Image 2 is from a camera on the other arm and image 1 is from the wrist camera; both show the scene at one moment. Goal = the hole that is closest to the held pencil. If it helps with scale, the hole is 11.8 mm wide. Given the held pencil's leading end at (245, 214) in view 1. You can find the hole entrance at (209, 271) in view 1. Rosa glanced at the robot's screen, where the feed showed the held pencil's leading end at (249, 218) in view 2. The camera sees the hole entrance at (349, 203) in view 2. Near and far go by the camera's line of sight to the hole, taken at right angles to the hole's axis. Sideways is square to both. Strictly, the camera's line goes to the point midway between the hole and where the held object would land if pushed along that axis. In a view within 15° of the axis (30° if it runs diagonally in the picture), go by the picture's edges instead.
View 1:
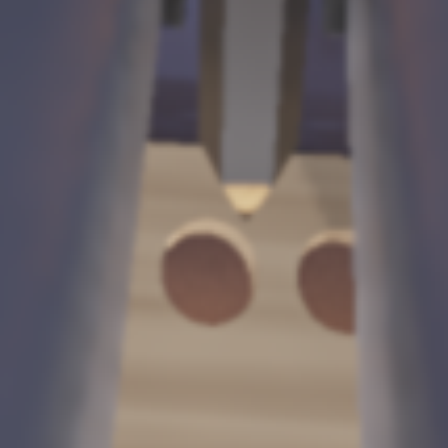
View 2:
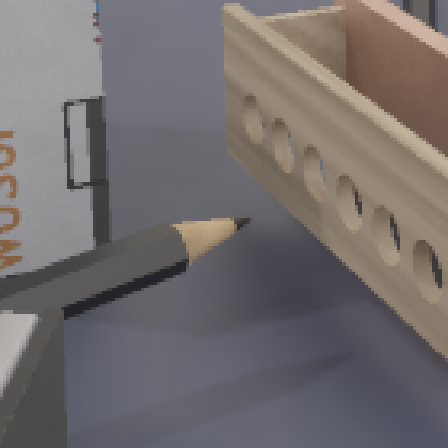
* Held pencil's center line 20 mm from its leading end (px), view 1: (249, 127)
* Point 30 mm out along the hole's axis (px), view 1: (259, 174)
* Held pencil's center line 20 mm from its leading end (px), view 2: (159, 253)
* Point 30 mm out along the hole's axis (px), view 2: (208, 232)
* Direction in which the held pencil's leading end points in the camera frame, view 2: [0.79, -0.26, 0.56]
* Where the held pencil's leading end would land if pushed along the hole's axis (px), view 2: (348, 197)
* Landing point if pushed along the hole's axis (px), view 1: (211, 281)

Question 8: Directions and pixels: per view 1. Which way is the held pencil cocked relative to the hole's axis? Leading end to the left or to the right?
Right

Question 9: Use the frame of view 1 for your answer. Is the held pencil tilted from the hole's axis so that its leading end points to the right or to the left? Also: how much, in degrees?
11° right

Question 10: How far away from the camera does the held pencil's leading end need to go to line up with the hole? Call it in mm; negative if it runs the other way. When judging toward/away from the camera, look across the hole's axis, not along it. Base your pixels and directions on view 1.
1

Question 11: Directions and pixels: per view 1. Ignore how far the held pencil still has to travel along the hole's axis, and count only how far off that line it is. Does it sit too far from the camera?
No.
